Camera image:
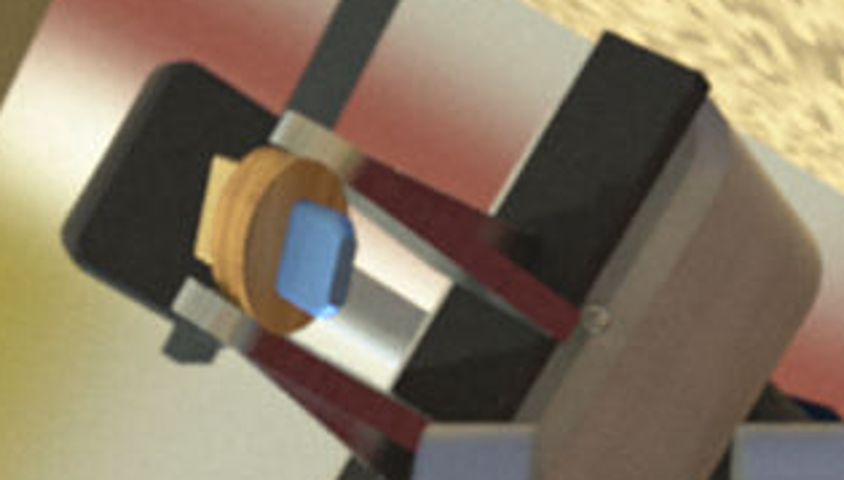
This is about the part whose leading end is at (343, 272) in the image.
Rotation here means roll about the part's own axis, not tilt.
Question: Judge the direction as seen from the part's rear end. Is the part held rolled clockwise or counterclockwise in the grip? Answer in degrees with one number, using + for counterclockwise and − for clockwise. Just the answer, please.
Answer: -19

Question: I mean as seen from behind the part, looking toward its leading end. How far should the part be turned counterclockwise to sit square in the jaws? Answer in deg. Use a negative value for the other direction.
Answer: 19

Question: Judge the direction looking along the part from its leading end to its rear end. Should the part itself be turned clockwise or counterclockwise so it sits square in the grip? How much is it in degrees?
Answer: Clockwise, 19 degrees

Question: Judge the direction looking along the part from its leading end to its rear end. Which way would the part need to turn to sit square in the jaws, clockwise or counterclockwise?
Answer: Clockwise
